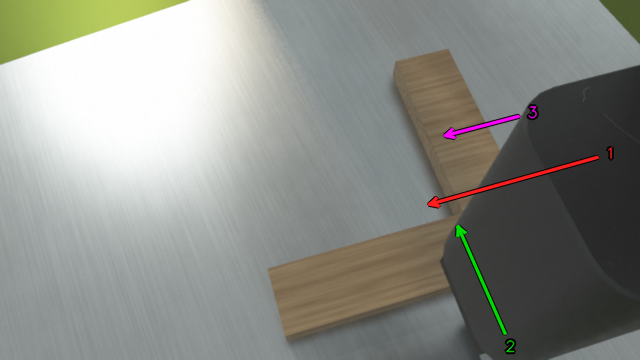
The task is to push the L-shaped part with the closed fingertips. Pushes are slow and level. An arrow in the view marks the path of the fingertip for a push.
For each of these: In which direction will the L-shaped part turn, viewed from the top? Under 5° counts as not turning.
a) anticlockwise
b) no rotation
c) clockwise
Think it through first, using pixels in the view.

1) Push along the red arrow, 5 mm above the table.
Center of mass: [428, 204]
Path: [597, 157] to [429, 204]
Looking along the push, its line passes 1 mm right of the center of mass.
That leaves almost no lever to turn it.
Answer: b
